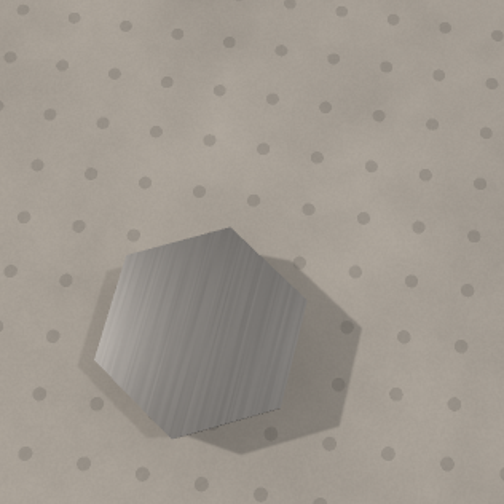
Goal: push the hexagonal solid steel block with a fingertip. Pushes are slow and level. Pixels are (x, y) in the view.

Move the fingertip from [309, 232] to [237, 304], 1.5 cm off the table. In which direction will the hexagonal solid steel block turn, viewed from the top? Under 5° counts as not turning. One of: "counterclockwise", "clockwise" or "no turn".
no turn
